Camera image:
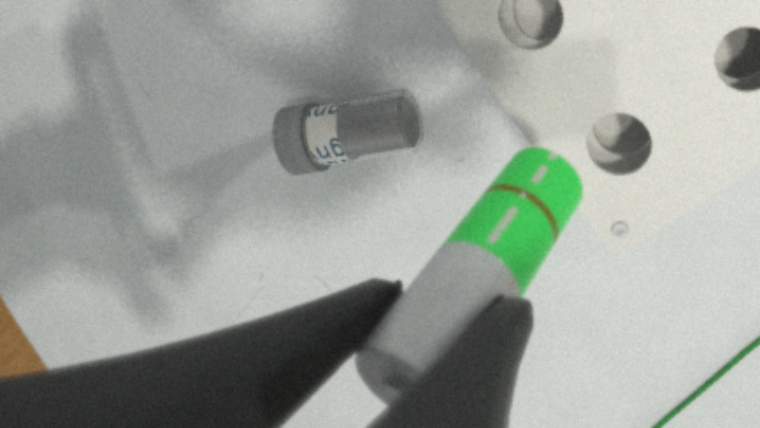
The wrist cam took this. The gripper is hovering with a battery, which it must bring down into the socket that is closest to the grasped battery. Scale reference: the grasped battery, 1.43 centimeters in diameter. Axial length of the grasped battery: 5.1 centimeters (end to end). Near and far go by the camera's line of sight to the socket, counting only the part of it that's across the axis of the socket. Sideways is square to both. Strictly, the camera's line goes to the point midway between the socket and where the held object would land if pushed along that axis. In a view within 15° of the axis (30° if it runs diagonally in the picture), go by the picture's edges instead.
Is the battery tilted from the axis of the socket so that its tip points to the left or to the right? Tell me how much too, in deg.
9.2° right
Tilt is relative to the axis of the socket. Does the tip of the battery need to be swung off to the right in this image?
No.
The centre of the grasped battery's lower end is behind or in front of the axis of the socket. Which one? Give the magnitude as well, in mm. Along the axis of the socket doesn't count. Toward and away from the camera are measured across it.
1.9 mm in front
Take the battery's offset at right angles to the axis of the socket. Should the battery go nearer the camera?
No
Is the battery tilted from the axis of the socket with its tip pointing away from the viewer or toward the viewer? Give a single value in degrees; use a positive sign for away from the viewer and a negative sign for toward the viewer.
-21.7
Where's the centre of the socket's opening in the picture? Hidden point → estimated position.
[619, 144]
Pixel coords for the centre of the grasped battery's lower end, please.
[546, 180]
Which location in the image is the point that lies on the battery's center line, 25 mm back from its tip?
[482, 271]
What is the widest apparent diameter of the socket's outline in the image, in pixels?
65
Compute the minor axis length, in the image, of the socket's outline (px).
62
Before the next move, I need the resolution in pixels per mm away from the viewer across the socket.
4.0
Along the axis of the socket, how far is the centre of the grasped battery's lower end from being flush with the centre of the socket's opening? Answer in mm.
45.3 mm
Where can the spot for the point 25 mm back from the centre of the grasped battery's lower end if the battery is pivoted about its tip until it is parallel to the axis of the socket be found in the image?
[520, 234]
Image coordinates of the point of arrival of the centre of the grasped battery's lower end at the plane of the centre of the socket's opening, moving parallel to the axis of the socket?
[575, 120]
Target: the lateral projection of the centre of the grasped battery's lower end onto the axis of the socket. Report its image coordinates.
[604, 212]
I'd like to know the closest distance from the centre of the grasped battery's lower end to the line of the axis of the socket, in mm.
11.7
